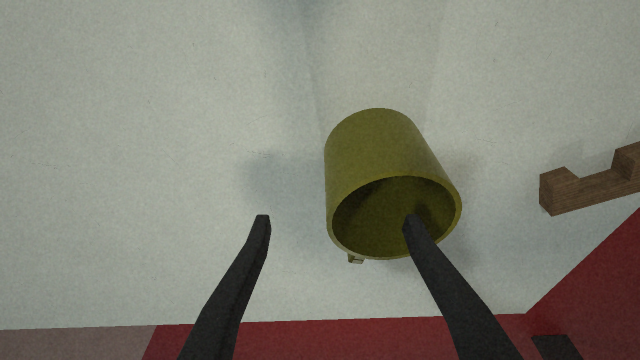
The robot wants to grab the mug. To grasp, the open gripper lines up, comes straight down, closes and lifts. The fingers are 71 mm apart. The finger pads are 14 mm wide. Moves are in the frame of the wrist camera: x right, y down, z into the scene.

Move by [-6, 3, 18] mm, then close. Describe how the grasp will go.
The fingers miss it, and close on air.
